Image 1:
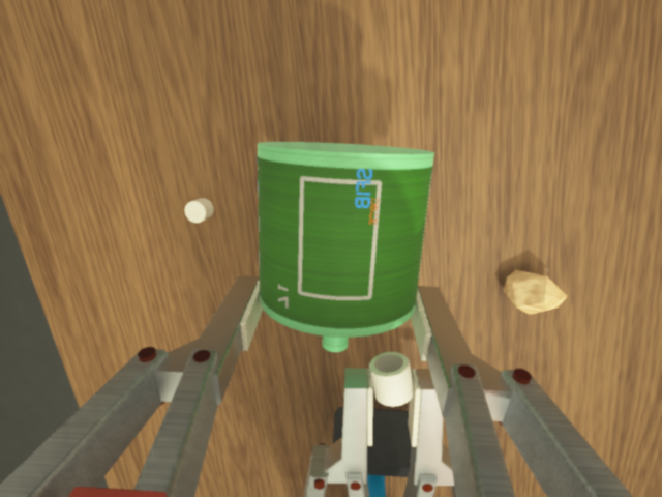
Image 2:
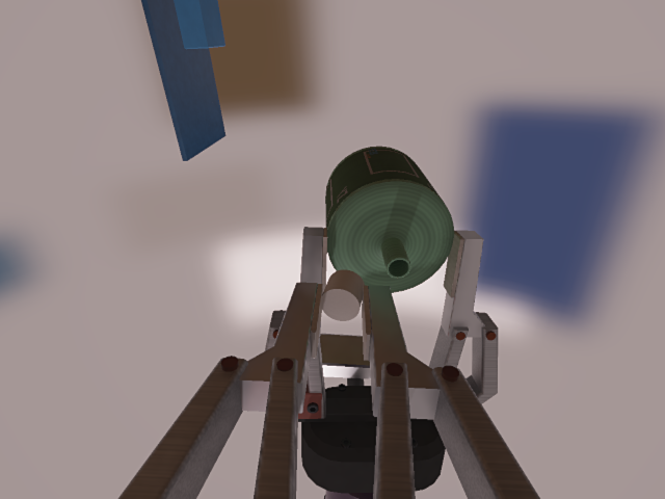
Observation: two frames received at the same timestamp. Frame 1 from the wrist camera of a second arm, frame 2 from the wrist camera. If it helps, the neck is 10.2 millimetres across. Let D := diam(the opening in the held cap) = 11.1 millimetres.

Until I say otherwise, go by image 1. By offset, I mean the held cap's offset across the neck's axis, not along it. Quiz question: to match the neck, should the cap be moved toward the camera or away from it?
Away from it
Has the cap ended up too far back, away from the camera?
No
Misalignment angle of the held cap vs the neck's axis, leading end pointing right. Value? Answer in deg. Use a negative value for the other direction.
-14
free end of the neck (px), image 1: (334, 345)
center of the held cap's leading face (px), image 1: (389, 363)
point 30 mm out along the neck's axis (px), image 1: (331, 406)
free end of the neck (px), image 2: (398, 268)
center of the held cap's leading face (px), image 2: (346, 285)
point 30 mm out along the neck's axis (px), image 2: (414, 317)
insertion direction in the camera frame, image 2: [-0.04, -0.50, 0.87]
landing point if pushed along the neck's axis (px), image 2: (346, 282)
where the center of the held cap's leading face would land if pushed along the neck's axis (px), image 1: (389, 358)
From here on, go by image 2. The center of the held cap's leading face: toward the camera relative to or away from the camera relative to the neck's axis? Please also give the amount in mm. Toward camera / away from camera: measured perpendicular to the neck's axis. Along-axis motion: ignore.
away, 1.7 mm
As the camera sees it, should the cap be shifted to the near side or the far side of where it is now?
the near side
